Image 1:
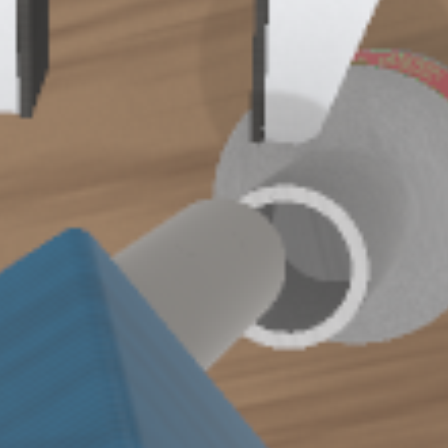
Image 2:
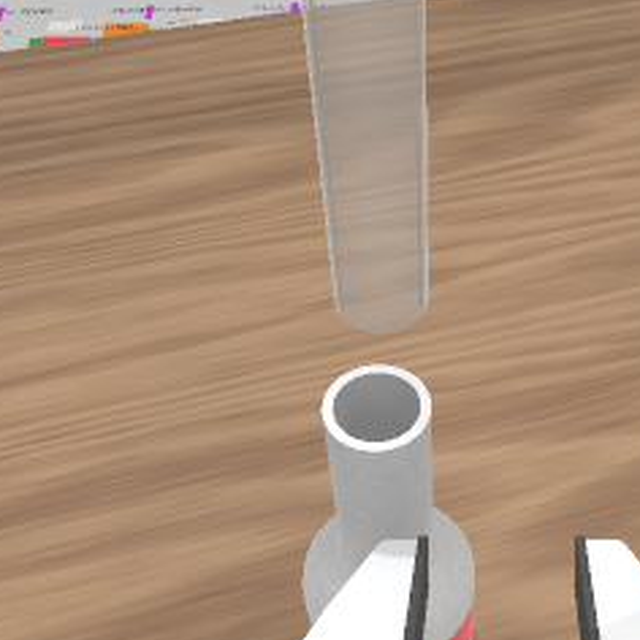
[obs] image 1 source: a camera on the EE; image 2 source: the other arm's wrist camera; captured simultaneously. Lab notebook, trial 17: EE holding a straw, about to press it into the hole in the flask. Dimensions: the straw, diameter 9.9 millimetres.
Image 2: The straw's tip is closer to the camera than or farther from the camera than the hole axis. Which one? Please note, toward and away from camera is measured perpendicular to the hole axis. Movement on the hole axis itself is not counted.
closer
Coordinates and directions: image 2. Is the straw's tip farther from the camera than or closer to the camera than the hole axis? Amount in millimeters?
3.6 mm closer
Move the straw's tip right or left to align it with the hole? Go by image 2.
left
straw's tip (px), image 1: (221,262)
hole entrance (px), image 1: (285,267)
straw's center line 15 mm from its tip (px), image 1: (186,291)
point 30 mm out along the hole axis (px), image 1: (226,323)
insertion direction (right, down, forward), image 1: [0.26, -0.07, 0.96]
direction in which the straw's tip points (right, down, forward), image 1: [0.26, -0.07, 0.96]
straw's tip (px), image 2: (381,298)
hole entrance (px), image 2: (376,406)
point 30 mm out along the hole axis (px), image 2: (363,230)
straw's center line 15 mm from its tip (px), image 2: (375,189)
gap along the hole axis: 23.5 mm
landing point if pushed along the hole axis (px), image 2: (389,428)
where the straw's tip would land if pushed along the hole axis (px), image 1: (267,224)
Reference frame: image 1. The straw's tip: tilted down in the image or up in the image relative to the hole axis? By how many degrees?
0.0°
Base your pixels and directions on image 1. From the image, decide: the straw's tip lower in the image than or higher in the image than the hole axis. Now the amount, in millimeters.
3.6 mm higher
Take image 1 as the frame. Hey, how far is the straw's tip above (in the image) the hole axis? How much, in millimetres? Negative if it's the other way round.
3.6
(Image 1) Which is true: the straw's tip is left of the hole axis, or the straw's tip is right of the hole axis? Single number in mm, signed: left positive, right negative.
1.5
